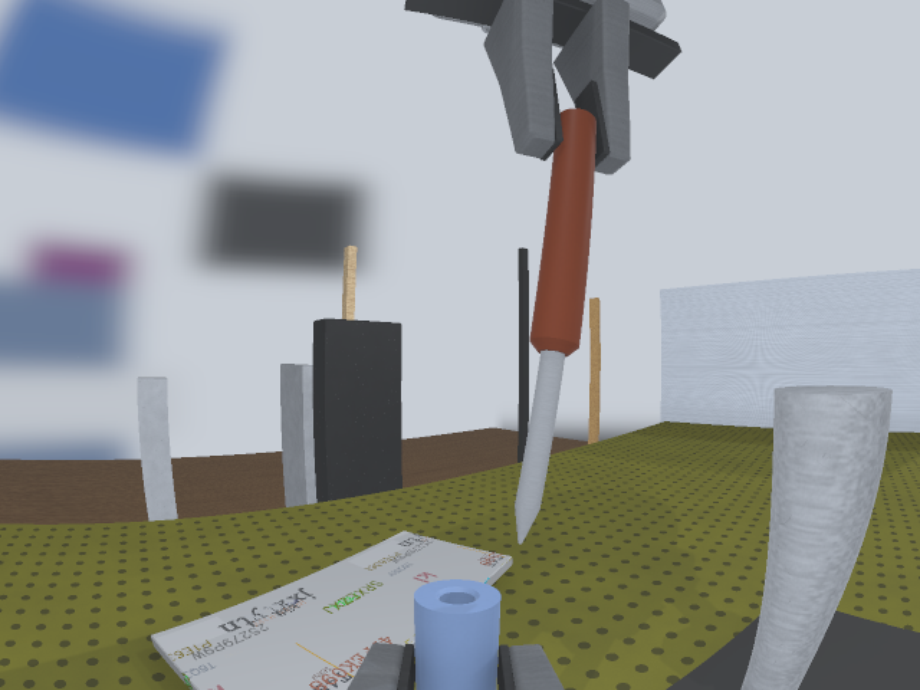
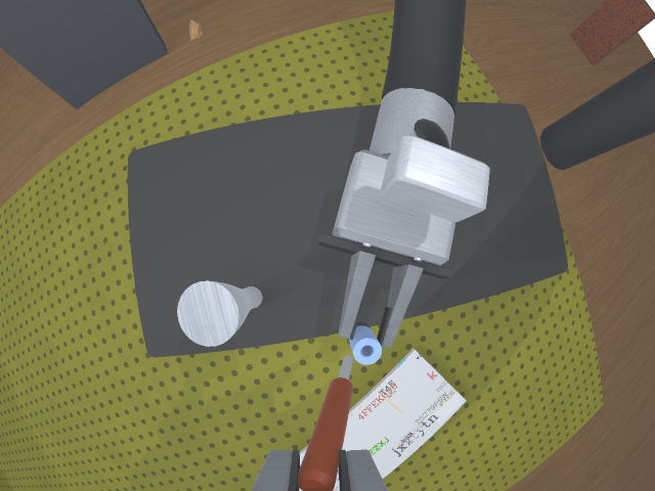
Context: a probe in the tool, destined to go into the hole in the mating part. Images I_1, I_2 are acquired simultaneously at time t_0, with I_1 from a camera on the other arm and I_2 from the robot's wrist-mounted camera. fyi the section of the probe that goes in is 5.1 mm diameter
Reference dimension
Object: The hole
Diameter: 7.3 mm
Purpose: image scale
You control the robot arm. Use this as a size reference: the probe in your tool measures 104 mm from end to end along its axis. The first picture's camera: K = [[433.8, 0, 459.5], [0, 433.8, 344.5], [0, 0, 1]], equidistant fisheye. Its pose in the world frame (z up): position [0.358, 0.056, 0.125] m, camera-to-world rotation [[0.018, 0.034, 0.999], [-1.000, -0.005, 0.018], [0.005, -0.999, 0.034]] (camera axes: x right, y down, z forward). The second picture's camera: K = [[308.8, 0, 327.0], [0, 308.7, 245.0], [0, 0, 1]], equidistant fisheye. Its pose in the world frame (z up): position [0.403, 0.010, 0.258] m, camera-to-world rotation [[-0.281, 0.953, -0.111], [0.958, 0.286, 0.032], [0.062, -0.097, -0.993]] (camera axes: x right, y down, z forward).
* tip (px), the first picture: (519, 543)
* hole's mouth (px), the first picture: (457, 595)
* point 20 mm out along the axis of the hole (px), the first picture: (458, 503)
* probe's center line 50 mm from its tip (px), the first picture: (559, 306)
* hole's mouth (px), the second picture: (367, 351)
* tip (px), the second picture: (349, 355)
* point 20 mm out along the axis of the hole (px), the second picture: (373, 364)
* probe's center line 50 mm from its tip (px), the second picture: (338, 397)
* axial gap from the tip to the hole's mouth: 11 mm
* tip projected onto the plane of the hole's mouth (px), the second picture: (347, 348)
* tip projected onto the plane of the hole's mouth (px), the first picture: (517, 592)

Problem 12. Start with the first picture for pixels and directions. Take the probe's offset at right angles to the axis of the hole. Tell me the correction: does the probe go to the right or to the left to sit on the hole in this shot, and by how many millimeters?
To the left, 12 millimeters

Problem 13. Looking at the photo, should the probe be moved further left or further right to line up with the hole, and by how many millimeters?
Further left, 12 mm

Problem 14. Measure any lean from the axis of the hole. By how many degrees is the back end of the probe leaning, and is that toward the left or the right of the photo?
9°, toward the right.

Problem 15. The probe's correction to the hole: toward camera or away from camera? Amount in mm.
Toward camera, 2 mm.

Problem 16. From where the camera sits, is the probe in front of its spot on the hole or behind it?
behind

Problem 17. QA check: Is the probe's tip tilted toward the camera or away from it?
The tip is tilted 4° toward the camera.
